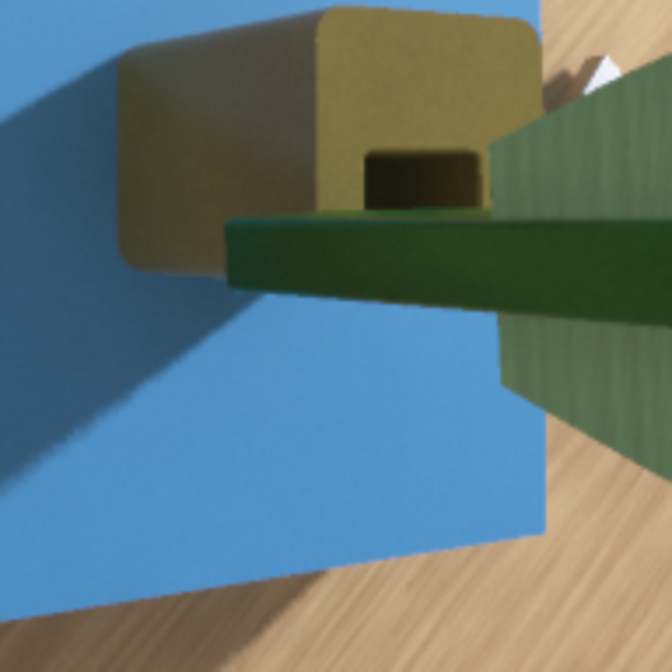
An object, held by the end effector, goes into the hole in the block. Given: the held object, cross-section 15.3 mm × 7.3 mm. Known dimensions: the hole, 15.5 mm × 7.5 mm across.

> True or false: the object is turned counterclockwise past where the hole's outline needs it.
True
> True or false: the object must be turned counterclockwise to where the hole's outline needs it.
False
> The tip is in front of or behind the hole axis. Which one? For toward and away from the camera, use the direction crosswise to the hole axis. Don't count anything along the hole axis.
In front
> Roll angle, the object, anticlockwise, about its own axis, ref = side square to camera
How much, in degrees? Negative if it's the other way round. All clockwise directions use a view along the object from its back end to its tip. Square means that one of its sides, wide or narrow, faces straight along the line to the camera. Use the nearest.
6
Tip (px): [290, 249]
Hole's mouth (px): [424, 187]
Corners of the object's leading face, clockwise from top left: [223, 218], [350, 208], [353, 279], [227, 292]
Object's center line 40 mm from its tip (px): [577, 260]
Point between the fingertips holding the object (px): [541, 258]
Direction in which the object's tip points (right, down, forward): [-0.51, 0.02, 0.86]
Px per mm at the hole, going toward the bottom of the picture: 9.4
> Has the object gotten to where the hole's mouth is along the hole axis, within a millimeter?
Yes
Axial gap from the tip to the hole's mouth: 0 mm
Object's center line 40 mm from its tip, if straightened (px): [579, 260]
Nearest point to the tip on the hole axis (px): [425, 187]
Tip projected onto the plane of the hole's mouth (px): [289, 249]
